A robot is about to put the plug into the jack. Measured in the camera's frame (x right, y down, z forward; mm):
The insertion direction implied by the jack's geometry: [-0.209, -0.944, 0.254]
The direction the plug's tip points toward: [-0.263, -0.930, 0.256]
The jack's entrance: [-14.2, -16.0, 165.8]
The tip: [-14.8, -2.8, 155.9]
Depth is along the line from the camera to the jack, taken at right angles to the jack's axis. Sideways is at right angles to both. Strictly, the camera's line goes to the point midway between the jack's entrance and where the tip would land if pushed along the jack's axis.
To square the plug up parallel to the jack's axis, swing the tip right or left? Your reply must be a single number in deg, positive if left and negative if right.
-3
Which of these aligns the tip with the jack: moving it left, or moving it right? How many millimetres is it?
Right, 4 mm
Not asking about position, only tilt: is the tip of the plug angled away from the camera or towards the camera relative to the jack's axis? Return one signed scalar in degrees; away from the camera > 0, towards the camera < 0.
0
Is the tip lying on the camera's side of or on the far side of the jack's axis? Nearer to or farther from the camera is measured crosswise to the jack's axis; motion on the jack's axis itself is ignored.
Camera's side
